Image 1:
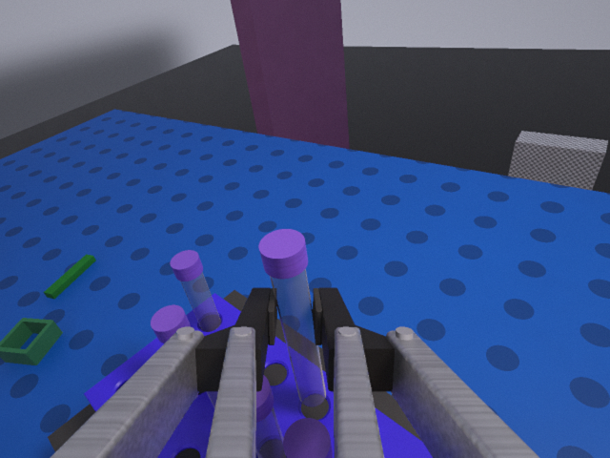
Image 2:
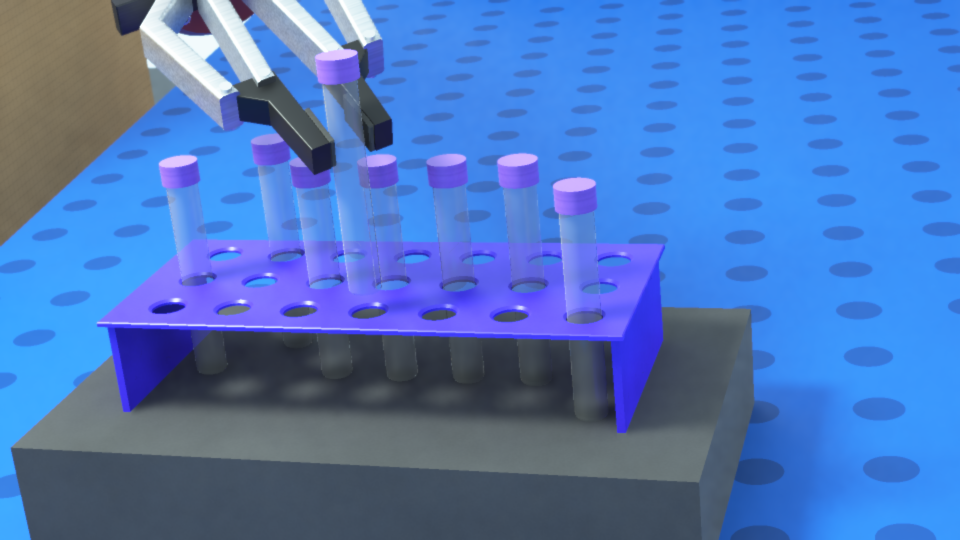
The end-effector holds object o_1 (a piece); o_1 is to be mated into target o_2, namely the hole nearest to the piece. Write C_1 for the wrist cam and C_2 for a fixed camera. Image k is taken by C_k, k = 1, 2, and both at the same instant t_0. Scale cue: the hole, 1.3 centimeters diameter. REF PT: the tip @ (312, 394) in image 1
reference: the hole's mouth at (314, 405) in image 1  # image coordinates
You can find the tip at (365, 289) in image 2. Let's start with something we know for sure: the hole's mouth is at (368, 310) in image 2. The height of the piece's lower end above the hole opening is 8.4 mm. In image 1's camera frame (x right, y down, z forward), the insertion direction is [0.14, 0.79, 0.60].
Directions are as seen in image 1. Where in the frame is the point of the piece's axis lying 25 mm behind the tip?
(305, 361)
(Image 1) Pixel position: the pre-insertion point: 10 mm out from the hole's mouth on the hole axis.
(312, 393)
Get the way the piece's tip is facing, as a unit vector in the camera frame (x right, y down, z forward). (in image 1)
[0.14, 0.79, 0.60]
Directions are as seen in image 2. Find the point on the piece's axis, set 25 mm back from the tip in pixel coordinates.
(357, 225)
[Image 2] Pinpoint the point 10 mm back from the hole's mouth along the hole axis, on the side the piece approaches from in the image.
(365, 285)
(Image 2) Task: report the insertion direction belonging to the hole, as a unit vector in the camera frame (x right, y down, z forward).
[0.09, 0.93, 0.37]
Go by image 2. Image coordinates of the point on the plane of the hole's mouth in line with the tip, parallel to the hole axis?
(368, 311)
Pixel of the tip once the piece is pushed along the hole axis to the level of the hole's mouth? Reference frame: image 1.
(314, 404)
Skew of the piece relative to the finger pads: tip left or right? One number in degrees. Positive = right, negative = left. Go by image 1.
8
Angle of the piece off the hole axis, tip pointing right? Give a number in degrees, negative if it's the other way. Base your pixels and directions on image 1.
0
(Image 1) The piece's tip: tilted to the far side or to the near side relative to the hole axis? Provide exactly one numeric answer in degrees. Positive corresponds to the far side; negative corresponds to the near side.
0
